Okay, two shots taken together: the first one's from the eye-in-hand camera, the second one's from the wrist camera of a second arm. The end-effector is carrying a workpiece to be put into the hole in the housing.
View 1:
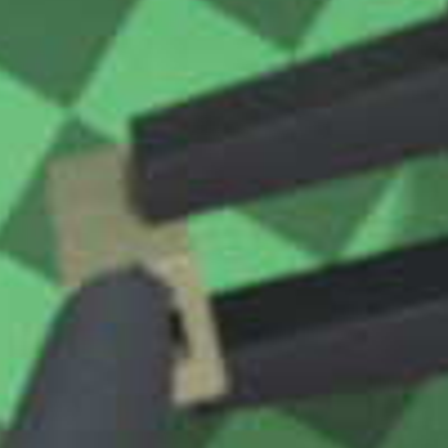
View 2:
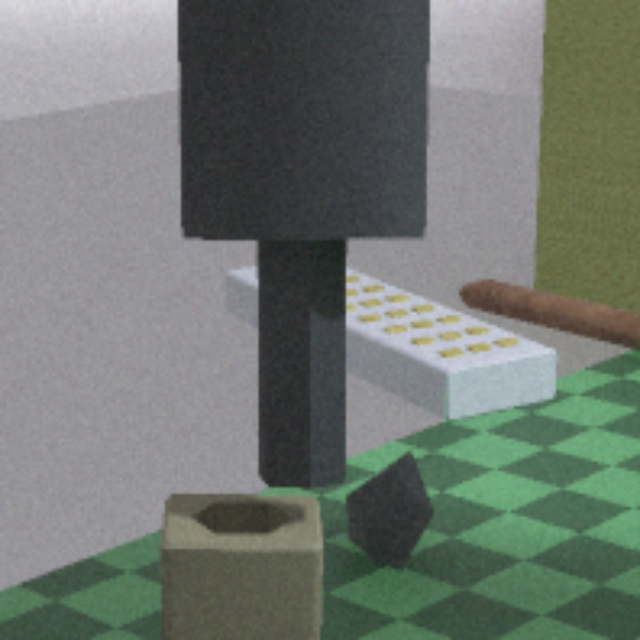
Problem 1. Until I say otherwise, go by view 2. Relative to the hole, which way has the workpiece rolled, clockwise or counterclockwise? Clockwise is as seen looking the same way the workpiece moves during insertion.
Clockwise

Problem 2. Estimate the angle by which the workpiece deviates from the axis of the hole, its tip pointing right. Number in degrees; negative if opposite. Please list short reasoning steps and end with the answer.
Tip at [301, 482]
30 mm back along its center line: [301, 46]
If it were straight, that would be at [312, 47]
The difference has a component of 9.9 px left
At about 14.77 px/mm, that's 9.9 / 14.77 = 0.7 mm
Its rear end leans asin(0.7 / 30) = 1° that way, so its tip points right
So: 1

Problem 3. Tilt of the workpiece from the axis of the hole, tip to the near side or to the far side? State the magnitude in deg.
Near side, 11°
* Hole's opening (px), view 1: [145, 342]
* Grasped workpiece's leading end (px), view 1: [135, 301]
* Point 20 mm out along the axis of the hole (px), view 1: [164, 434]
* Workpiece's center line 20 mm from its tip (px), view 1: [98, 407]
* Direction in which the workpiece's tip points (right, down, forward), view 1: [0.16, -0.50, 0.85]
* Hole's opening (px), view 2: [242, 517]
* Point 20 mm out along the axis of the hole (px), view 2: [244, 245]
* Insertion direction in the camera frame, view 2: [-0.02, 0.88, 0.48]
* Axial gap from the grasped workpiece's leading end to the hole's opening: 2.9 mm
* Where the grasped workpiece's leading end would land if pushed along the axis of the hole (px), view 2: [300, 518]
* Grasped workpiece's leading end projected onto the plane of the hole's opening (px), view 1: [132, 290]

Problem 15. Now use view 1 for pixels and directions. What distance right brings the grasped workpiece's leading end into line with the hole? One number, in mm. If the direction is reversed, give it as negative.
0.1

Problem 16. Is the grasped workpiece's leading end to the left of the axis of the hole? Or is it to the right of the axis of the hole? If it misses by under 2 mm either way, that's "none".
none
